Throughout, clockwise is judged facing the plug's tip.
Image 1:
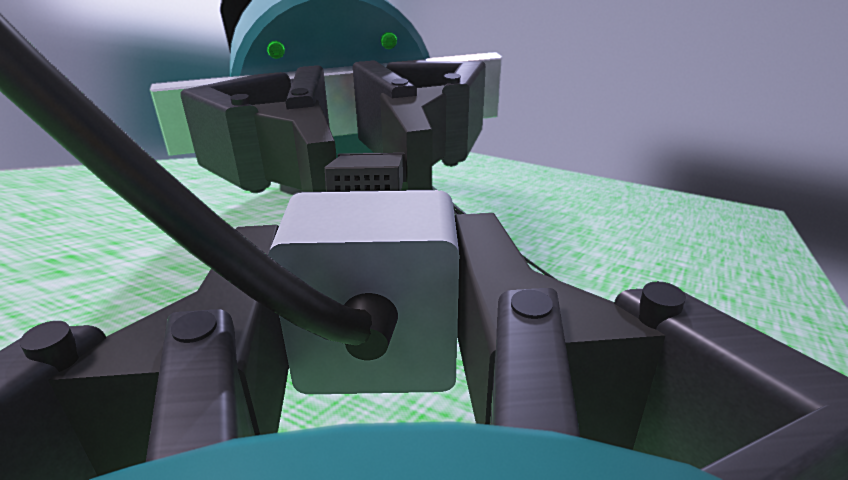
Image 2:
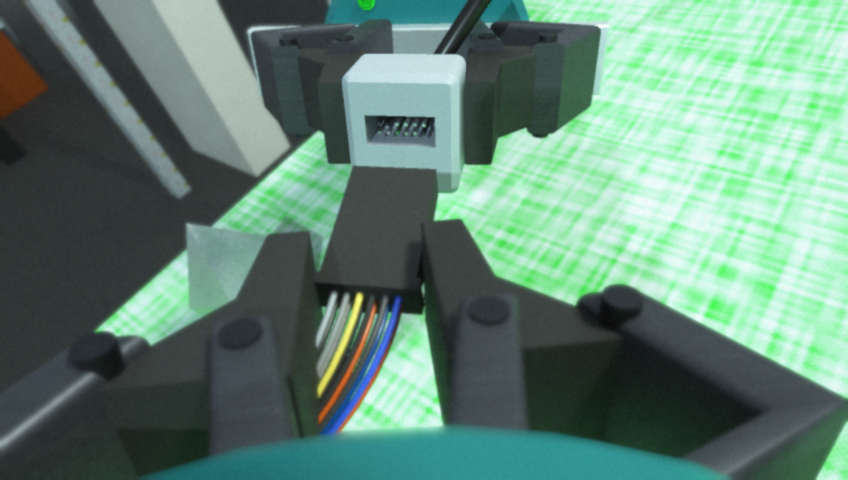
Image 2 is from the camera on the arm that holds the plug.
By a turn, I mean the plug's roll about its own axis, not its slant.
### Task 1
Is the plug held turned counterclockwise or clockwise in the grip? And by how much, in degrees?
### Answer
Clockwise, 4.9°
